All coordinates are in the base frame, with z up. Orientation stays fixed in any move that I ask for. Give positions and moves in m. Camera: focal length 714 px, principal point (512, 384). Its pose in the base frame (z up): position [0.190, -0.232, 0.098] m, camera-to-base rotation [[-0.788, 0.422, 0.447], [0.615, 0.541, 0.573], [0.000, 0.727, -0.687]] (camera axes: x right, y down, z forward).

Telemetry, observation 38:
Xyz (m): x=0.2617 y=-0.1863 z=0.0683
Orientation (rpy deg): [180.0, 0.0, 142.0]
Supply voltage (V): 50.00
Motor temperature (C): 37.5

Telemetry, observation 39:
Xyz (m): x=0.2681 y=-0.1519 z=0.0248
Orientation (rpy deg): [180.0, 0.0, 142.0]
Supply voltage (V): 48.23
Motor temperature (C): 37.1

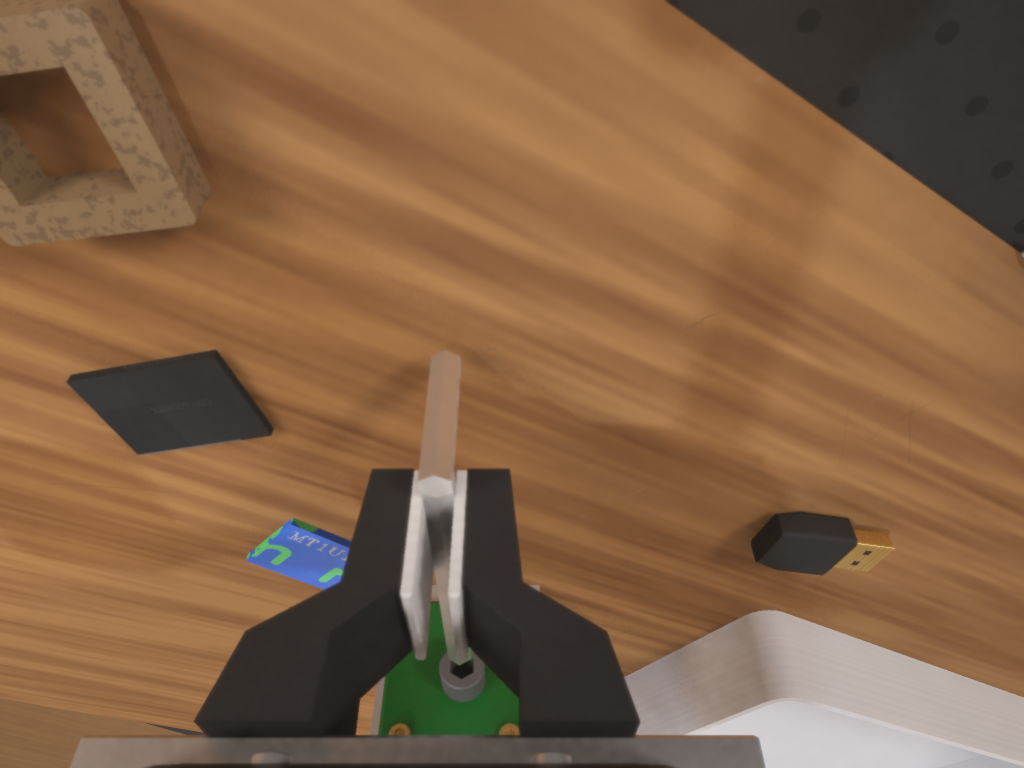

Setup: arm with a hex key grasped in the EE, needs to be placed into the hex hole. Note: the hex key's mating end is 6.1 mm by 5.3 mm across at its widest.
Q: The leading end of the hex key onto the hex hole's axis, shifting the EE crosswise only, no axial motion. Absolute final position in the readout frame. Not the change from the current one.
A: x=0.2681 y=-0.1519 z=0.0248
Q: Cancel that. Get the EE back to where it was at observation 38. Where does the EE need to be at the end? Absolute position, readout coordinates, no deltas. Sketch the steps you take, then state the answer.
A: Now at x=0.2681 y=-0.1519 z=0.0248
Move by x=-0.0064 y=-0.0344 z=0.0435
x: 0.2681 - 0.0064 = 0.2617
y: -0.1519 - 0.0344 = -0.1863
z: 0.0248 + 0.0435 = 0.0683
=> x=0.2617 y=-0.1863 z=0.0683
